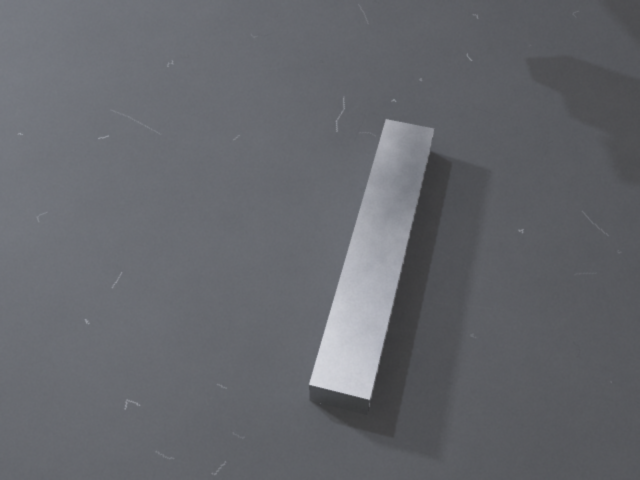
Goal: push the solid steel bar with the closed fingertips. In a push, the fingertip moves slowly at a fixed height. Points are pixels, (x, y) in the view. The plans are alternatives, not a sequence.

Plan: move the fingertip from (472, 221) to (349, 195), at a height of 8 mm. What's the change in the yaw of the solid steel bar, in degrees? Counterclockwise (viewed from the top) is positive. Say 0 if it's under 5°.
33

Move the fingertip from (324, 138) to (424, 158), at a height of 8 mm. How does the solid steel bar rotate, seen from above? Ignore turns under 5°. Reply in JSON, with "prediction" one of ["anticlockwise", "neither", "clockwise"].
{"prediction": "clockwise"}

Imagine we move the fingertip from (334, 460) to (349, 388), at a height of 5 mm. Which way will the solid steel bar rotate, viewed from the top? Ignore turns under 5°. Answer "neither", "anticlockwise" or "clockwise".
neither

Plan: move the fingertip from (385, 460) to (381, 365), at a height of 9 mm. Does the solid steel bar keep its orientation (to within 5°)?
Yes

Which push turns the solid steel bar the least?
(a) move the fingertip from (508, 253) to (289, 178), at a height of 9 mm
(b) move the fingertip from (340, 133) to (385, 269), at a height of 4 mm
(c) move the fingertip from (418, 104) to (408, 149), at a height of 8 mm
(c)

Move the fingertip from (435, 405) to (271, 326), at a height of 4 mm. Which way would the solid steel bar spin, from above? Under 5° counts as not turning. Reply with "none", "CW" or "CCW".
CW

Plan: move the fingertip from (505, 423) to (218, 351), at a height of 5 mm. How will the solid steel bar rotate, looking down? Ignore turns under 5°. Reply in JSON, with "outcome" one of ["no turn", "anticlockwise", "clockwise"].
{"outcome": "clockwise"}

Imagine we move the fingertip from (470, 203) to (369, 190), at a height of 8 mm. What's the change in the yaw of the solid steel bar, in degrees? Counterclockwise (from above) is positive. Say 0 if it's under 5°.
25

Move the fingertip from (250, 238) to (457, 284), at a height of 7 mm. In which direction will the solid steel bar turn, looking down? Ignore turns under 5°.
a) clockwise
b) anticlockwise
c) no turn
b

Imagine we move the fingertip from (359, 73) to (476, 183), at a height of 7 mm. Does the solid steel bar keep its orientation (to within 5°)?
No.
